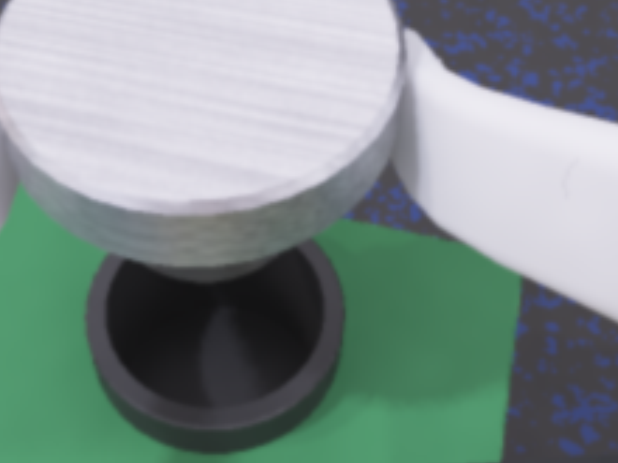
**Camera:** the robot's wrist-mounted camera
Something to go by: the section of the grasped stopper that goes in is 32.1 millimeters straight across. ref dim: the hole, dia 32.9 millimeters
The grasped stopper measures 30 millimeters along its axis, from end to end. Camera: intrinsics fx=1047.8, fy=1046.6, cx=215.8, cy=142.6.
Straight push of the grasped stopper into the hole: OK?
Yes. It's lined up and straight, so slide it straight in.
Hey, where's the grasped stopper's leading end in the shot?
[207, 200]
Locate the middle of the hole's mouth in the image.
[214, 305]
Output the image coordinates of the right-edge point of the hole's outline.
[323, 297]
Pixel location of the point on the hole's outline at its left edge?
[104, 313]
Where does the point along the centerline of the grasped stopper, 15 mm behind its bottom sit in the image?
[202, 126]
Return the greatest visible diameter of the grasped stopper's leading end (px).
188 px
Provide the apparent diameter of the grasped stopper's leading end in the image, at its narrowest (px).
152 px
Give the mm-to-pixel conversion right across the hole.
6.7
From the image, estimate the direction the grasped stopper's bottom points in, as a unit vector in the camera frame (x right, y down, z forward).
[0.03, 0.63, 0.78]
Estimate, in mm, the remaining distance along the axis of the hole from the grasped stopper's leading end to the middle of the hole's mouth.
27 mm
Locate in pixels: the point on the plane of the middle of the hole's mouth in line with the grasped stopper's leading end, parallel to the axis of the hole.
[214, 305]
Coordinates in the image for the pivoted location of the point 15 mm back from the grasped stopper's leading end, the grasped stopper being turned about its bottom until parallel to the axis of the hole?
[202, 126]
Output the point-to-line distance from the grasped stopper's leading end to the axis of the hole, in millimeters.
0 mm
